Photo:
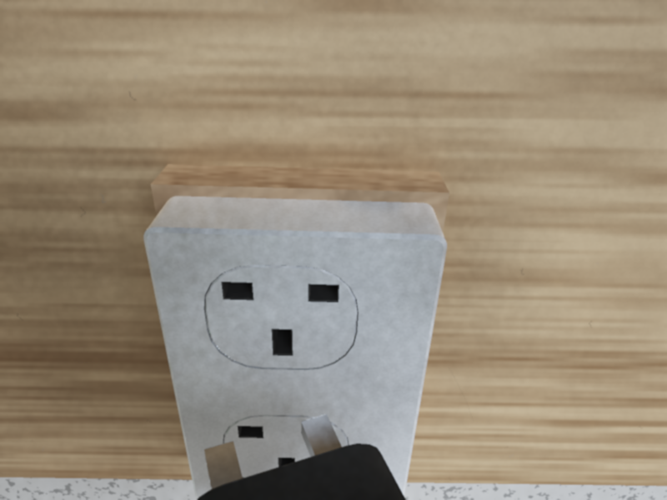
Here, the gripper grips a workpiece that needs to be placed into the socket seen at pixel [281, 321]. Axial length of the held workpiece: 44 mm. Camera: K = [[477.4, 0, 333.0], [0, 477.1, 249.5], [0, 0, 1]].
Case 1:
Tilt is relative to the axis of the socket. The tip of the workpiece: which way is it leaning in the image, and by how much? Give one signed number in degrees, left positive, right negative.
22°

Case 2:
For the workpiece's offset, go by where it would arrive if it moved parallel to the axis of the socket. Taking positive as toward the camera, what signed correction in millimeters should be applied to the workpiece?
+20.2 mm
